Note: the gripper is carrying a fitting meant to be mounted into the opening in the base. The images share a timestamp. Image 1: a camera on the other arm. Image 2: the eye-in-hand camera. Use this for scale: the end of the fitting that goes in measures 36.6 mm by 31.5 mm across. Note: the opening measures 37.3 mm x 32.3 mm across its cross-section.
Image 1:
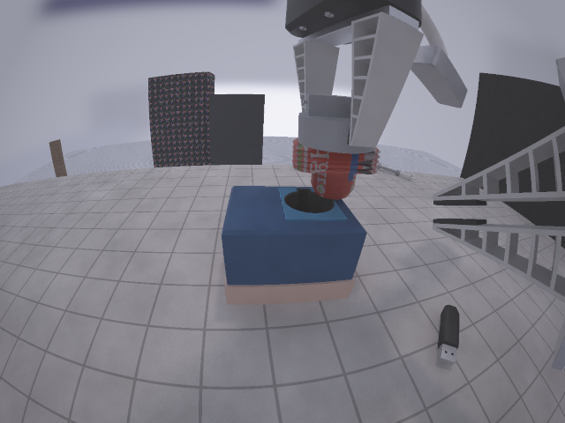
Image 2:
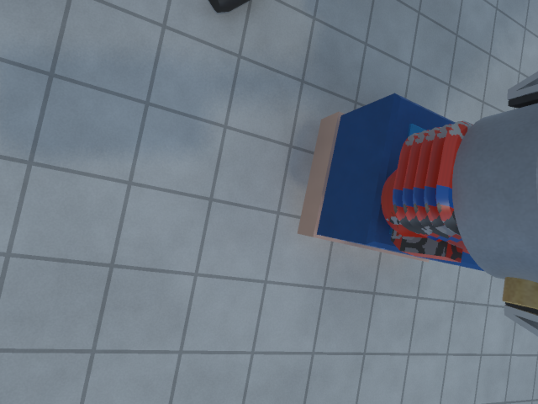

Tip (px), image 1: (331, 190)
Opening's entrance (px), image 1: (309, 200)
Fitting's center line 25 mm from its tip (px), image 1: (335, 158)
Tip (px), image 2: (404, 201)
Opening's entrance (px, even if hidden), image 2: (433, 188)
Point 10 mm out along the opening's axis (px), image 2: (454, 187)
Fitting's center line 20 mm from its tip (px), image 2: (452, 199)
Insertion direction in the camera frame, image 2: [-0.38, -0.01, 0.92]
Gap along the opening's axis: 3.3 mm
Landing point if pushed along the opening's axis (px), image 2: (397, 201)
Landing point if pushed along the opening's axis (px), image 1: (331, 195)
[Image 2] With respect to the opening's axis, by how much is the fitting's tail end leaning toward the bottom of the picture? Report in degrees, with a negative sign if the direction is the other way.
-2.4
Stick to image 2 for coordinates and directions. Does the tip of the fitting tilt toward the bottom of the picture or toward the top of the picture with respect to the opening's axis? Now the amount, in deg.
2.4° down
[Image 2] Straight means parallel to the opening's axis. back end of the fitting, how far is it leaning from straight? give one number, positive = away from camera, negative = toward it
+4.2°
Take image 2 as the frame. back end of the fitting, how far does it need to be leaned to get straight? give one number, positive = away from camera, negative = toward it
-4.2°
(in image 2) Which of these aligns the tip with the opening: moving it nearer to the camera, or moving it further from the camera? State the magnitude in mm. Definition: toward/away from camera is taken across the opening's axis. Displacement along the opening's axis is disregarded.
20.6 mm further
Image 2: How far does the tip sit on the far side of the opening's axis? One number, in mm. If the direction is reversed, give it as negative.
-20.6
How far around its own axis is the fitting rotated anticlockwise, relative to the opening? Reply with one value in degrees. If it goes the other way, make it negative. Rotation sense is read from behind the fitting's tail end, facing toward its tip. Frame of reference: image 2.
-4.3
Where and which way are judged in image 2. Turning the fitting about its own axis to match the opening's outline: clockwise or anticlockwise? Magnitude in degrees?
4.3° anticlockwise
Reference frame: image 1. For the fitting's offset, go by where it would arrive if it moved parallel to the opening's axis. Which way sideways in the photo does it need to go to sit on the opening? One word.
left
